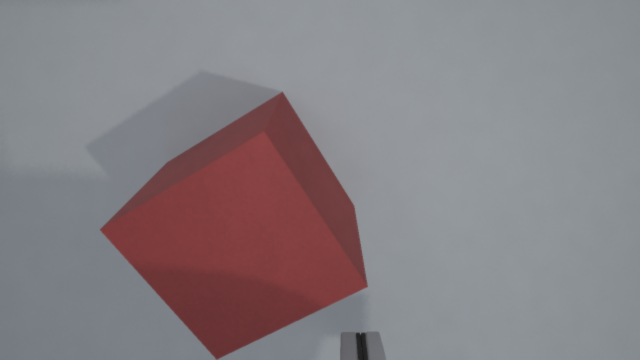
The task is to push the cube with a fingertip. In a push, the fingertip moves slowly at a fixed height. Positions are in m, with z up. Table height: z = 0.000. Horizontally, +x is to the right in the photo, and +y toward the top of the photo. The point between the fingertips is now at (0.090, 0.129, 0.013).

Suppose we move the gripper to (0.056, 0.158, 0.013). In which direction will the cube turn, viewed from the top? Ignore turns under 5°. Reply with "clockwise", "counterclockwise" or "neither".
clockwise

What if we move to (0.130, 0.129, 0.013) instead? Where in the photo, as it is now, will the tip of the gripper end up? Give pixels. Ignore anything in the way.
(496, 348)
